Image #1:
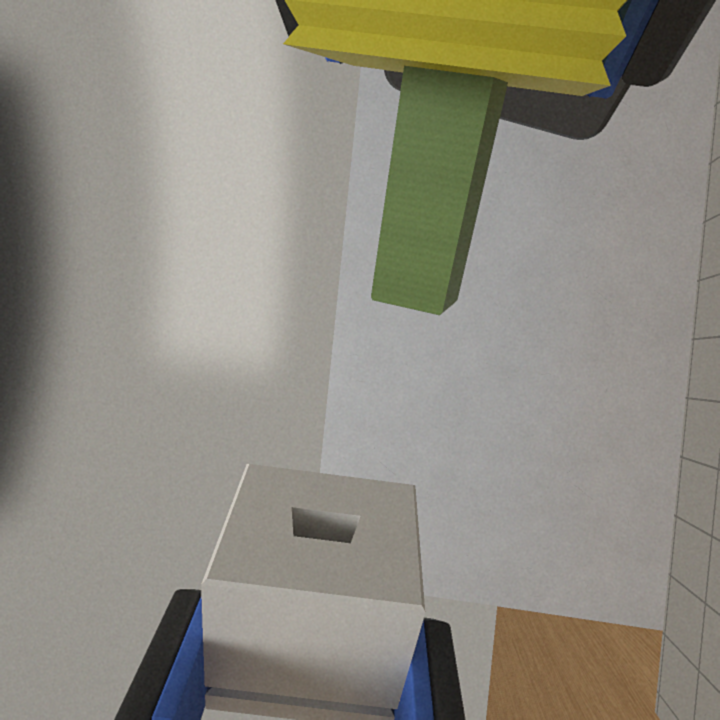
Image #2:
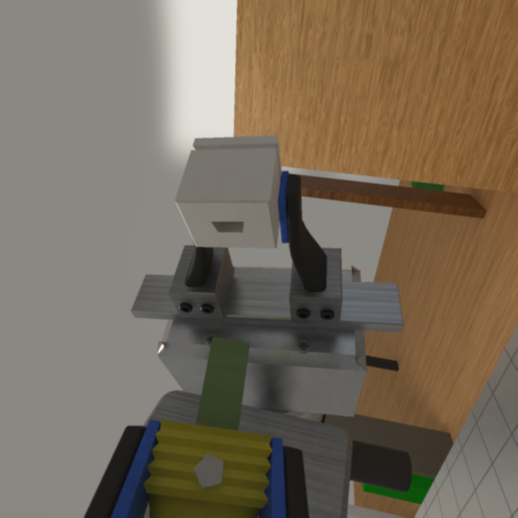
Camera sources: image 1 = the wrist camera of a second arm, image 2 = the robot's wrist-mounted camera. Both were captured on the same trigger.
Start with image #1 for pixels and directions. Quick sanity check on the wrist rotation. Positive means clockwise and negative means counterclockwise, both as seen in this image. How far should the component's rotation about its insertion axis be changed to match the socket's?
-13.8°

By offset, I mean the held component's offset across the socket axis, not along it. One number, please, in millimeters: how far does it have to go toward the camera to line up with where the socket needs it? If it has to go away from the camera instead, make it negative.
-1.4 mm

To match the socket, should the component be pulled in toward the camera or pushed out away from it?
Pushed out

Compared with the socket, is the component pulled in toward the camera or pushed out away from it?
Pulled in

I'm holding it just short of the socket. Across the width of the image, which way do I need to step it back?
To the left.

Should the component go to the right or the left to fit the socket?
It should go to the left.

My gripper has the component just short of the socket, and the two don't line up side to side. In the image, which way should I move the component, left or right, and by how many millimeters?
Left, 4.8 mm
